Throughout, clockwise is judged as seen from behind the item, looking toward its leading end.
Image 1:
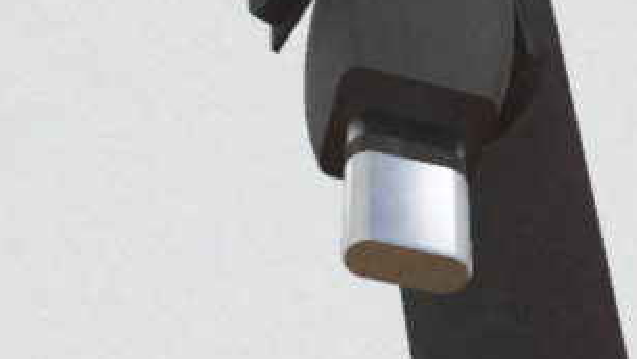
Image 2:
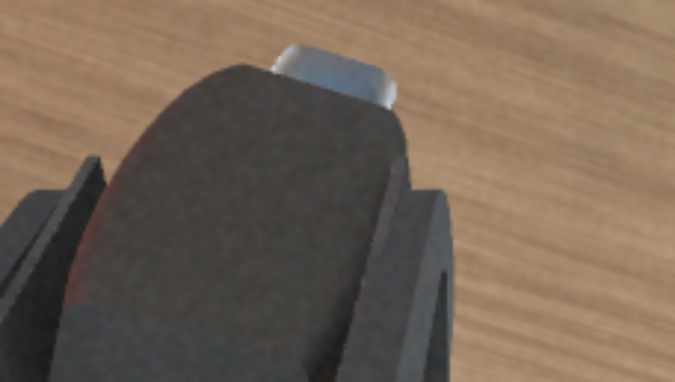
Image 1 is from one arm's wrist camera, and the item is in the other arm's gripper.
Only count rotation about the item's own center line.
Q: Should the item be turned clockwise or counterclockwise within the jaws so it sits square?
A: counterclockwise
